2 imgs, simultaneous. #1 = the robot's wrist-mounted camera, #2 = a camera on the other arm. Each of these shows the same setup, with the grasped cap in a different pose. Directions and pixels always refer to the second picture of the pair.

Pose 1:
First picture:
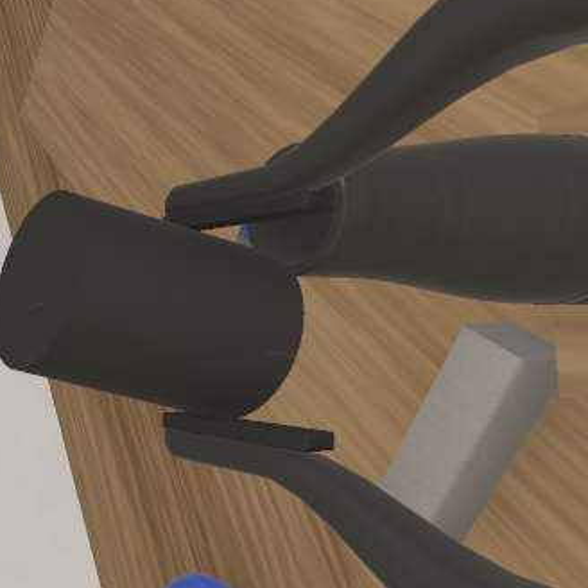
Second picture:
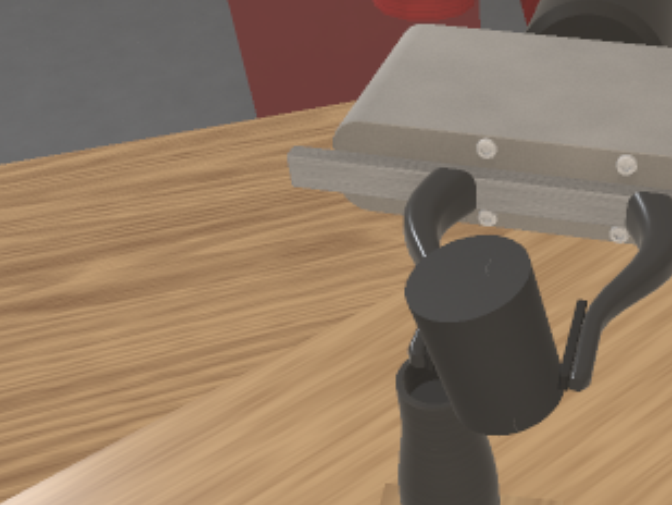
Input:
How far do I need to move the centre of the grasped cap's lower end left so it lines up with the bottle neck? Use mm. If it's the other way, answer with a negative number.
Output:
14.7

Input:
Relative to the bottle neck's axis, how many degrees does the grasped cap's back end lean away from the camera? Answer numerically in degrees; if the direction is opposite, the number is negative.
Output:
4

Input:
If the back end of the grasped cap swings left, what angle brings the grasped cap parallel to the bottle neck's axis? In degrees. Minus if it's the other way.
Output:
-13

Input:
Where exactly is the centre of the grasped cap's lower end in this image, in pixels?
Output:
x=508, y=391

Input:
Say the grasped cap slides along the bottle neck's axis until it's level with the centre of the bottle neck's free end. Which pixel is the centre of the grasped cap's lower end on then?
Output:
x=509, y=405

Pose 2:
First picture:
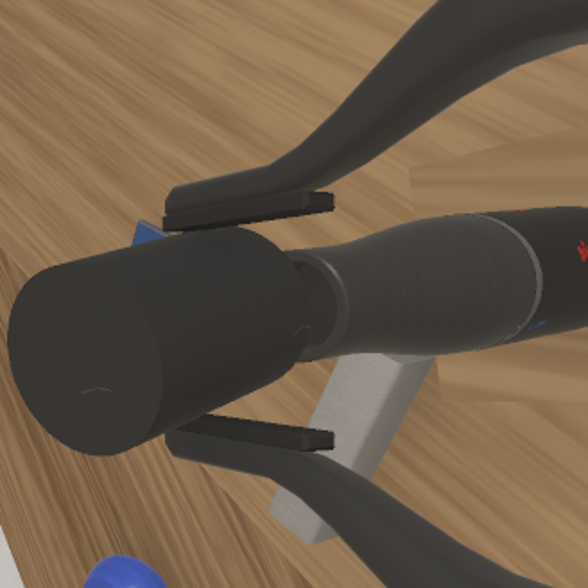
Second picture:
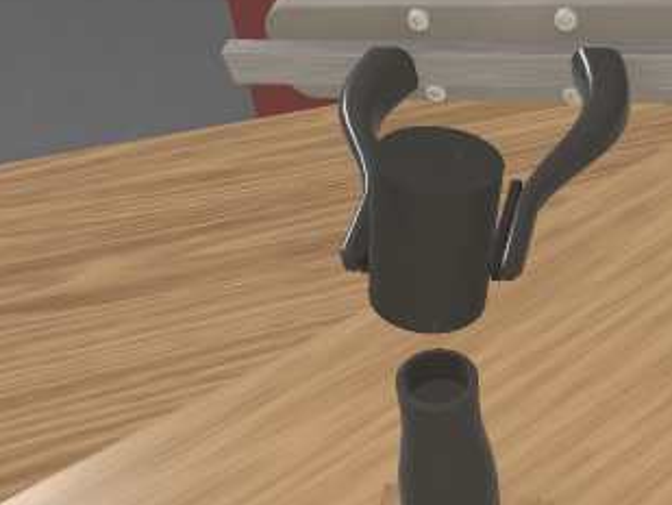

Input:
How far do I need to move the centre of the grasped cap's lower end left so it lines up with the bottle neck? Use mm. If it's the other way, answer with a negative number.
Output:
0.0

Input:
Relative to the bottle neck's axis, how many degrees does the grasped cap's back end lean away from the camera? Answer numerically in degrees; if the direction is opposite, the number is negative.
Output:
5

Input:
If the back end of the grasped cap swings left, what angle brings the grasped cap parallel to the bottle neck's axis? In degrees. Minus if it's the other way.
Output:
9

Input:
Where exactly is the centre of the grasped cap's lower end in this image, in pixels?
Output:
x=427, y=296

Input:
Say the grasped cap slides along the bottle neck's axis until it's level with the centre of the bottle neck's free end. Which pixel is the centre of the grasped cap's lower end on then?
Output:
x=434, y=362

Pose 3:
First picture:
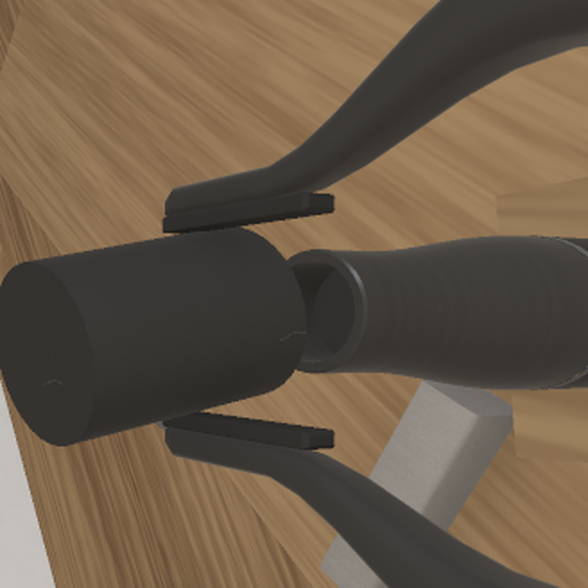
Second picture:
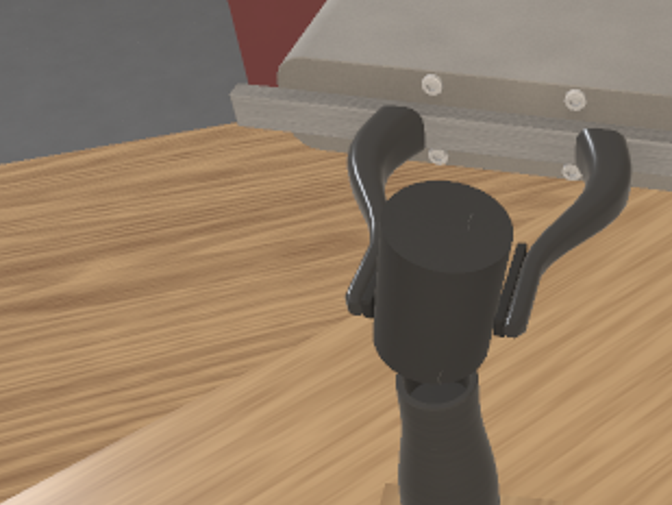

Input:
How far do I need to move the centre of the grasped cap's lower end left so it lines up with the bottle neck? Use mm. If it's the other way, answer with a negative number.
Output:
-0.2

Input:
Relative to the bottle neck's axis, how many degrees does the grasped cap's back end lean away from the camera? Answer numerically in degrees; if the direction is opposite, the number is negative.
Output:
-5

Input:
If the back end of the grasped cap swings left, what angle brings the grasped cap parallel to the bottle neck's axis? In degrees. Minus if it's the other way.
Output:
9

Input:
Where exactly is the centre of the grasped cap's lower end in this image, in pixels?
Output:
x=431, y=338

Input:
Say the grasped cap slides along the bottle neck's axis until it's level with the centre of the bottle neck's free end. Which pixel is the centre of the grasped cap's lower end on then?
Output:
x=436, y=379

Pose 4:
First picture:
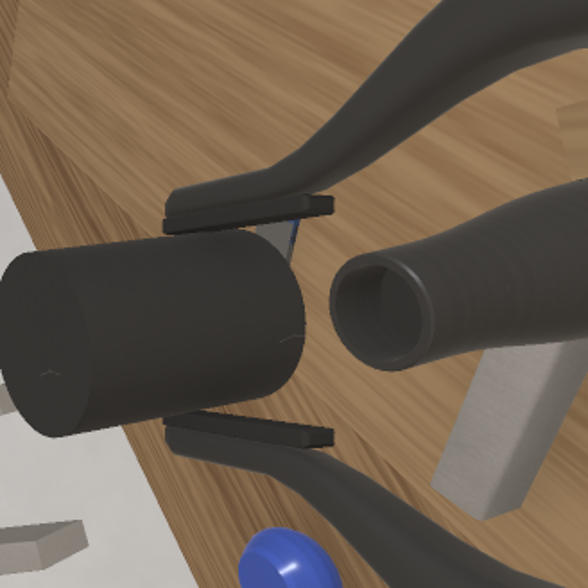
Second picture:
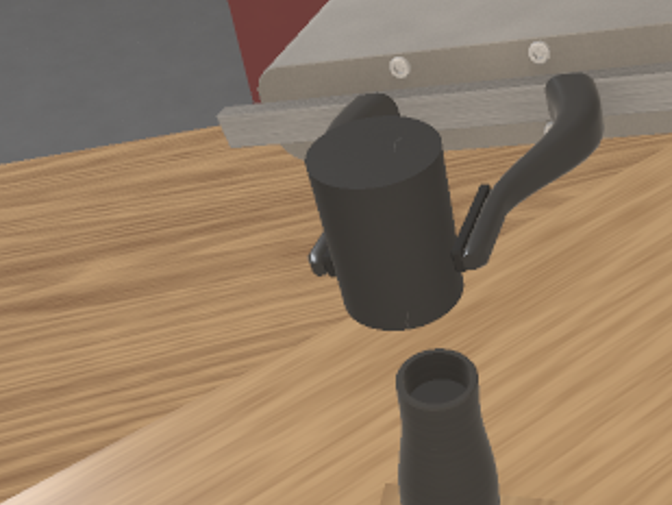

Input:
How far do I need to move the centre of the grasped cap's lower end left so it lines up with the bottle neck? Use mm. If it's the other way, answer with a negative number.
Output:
-4.4

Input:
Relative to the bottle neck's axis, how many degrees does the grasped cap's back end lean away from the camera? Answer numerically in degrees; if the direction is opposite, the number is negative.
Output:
5

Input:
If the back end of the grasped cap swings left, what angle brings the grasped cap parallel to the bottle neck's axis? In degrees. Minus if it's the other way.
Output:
-4

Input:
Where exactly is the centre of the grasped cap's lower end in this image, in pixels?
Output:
x=404, y=291

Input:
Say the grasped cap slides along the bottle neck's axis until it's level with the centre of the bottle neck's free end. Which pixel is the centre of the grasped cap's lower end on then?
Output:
x=415, y=372
